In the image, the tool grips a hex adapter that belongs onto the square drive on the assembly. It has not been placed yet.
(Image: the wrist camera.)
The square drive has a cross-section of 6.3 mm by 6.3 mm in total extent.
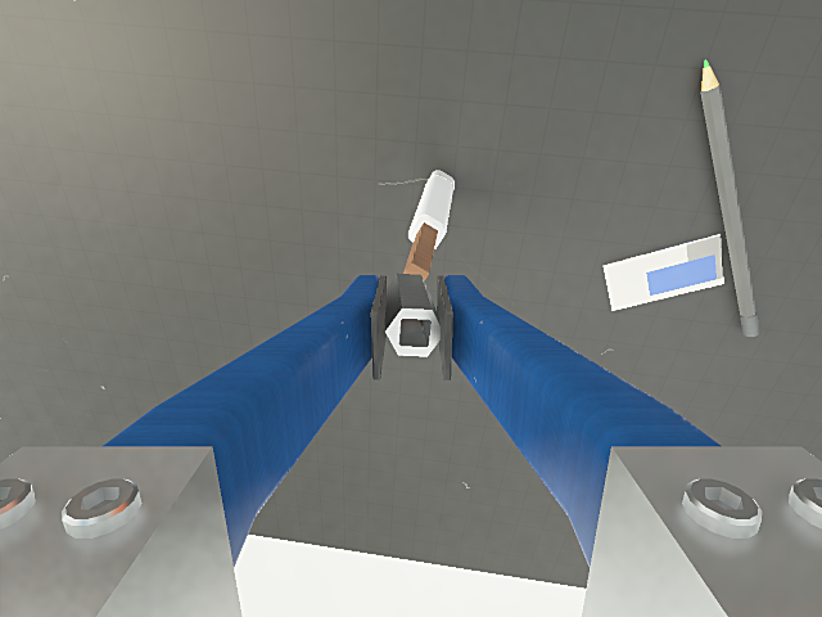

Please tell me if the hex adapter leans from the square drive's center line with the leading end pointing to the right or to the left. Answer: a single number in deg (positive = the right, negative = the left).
-9
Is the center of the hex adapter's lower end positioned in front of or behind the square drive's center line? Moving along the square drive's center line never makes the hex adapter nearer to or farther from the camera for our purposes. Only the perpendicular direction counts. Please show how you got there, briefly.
Leading end at (407, 293), square drive at (415, 275)
Gap along the axis ≈ 13.7 mm
Pushed straight on, it lands at (413, 272)
Its miss has a component of 2.8 px toward the viewer
Scale that way ≈ 2.99 px/mm
Offset = 2.8 / 2.99 = 0.9 mm
Answer: In front
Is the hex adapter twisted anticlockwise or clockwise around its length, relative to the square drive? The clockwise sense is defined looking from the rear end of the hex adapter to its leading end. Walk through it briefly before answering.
Across its leading end, its midline runs from (384, 292) to (429, 294)
Matched to the square drive, that would run from (387, 283) to (426, 303)
So it's rolled about 25° anticlockwise
Answer: Anticlockwise
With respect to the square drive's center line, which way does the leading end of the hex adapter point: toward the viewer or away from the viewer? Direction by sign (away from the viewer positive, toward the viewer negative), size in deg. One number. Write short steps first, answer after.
Leading end at (407, 293)
20 mm back along its center line: (412, 322)
If it were straight, that would be at (395, 333)
The difference has a component of 13.5 px toward the viewer
At about 3.55 px/mm, that's 13.5 / 3.55 = 3.8 mm
Its rear end leans asin(3.8 / 20) = 11° that way, so its leading end points away from the viewer
Answer: +11
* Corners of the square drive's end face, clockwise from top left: (411, 262), (429, 273), (419, 288), (401, 278)
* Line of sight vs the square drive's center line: 27°
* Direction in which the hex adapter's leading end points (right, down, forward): [-0.08, -0.38, 0.92]
